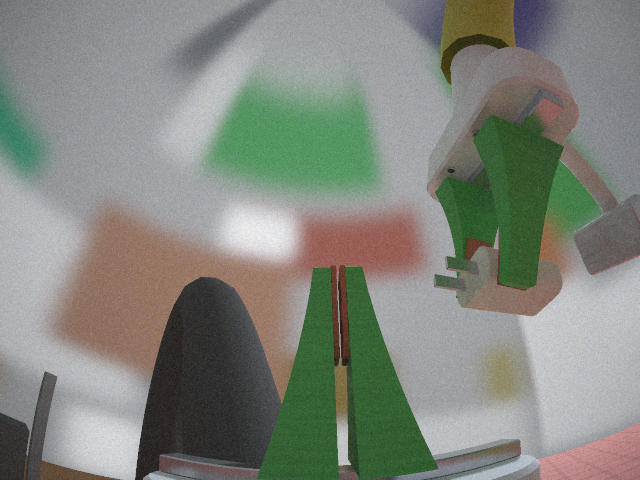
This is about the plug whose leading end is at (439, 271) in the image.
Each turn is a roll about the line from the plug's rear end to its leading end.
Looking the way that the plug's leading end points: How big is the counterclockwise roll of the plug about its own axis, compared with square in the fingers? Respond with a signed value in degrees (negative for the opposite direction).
-23.7
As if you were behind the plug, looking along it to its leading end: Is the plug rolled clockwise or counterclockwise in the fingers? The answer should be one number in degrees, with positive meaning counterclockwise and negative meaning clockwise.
-23.7
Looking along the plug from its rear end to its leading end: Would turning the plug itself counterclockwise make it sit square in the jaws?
yes
